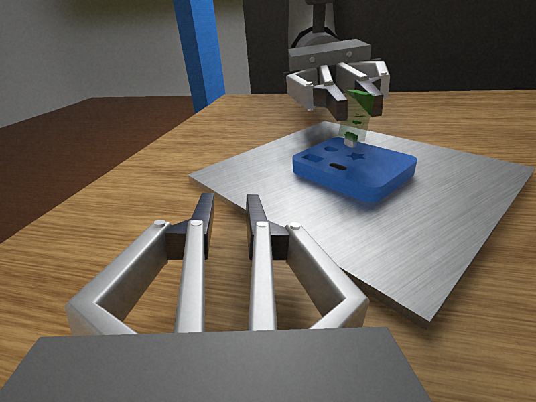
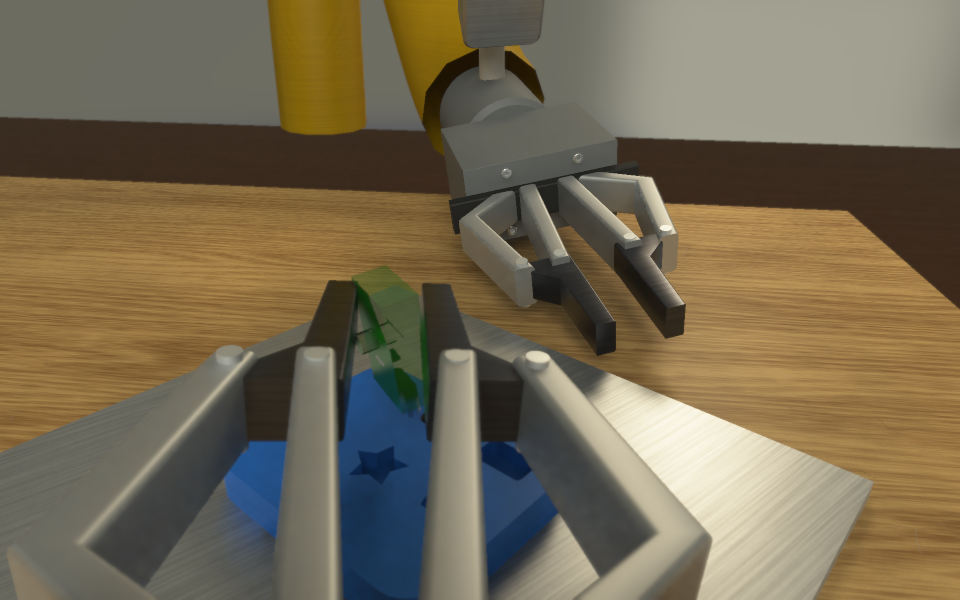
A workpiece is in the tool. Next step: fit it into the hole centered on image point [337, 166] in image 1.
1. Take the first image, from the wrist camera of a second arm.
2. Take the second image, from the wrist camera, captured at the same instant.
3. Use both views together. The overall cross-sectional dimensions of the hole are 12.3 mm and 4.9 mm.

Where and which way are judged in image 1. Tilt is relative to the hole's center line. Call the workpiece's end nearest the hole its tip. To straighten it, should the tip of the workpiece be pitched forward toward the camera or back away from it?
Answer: The tip should be pitched back away from the camera.

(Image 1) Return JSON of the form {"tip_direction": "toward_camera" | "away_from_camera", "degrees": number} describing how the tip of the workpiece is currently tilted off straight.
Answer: {"tip_direction": "toward_camera", "degrees": 5}

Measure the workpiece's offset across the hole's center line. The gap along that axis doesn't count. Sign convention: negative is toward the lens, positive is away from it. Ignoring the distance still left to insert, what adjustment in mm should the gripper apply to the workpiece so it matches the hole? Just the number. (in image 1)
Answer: -9.9

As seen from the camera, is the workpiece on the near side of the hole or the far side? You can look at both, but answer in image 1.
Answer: far

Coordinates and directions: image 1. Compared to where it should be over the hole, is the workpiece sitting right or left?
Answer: right

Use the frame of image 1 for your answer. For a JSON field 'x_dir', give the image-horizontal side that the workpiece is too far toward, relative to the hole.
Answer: right

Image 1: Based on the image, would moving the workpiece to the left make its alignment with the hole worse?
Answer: No

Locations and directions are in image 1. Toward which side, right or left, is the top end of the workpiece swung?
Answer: right

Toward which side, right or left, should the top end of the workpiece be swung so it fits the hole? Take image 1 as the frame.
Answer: left
